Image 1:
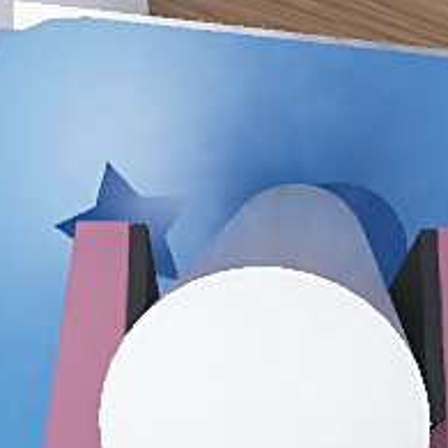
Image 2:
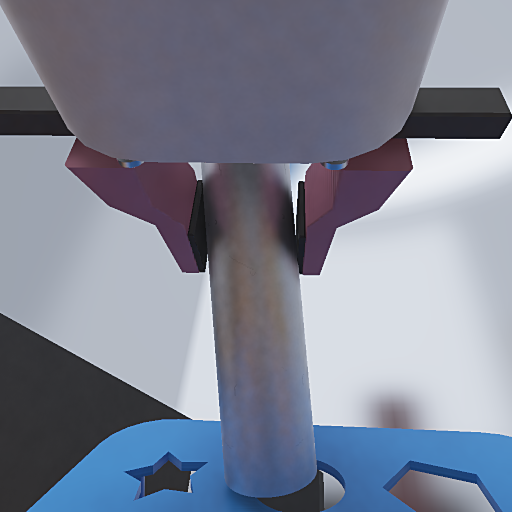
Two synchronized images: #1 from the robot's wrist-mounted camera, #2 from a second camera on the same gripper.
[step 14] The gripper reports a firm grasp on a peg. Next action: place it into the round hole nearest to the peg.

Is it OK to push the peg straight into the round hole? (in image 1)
Not yet. Tilt the peg's back end 4 degrees right and 4 degrees down in the image, pivoting on its tip. Move the peg 7.0 mm right. Then guide it straight in.
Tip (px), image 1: (294, 257)
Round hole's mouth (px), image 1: (335, 255)
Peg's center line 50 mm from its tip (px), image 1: (283, 319)
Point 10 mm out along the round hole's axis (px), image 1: (340, 268)
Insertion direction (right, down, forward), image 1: [0.01, -0.35, 0.94]
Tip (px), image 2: (270, 471)
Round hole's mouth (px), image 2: (297, 482)
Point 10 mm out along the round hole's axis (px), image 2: (297, 443)
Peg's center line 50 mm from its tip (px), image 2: (254, 278)
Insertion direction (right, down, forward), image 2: [0.01, 1.00, 0.00]
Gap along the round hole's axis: 2.8 mm
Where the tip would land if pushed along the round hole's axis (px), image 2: (270, 481)
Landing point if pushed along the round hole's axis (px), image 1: (294, 253)

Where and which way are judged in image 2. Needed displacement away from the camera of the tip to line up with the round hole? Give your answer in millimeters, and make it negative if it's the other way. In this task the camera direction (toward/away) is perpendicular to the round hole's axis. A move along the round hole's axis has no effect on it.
-0.1

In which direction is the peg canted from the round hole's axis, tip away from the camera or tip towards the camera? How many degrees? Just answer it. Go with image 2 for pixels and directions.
Towards, 4 degrees
